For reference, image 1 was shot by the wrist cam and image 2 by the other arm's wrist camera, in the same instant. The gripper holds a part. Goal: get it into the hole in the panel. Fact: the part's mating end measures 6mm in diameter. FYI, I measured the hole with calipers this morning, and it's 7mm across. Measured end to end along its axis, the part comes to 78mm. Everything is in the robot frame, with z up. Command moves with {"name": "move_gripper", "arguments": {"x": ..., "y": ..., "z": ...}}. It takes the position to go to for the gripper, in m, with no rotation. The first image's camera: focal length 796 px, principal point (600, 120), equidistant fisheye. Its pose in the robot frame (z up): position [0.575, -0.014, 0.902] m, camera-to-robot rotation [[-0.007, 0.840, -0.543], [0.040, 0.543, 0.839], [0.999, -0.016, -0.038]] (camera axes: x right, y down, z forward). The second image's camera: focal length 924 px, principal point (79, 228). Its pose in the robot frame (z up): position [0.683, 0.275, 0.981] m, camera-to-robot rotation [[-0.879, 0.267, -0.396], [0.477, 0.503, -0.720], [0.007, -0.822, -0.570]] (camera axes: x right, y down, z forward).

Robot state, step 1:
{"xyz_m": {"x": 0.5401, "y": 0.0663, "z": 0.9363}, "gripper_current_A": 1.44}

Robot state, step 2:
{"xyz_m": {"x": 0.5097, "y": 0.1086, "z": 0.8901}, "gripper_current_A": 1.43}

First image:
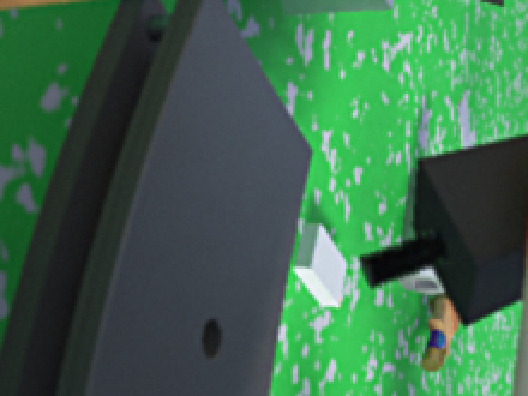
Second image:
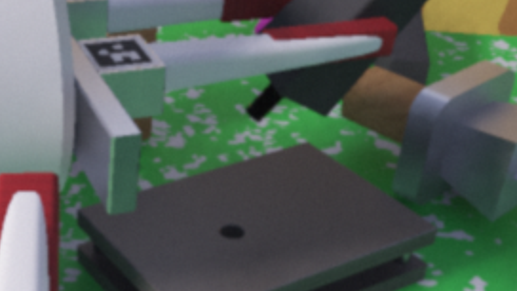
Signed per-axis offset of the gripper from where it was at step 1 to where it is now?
{"x": -0.0304, "y": 0.0423, "z": -0.0462}
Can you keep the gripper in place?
{"name": "move_gripper", "arguments": {"x": 0.5097, "y": 0.1086, "z": 0.8901}}
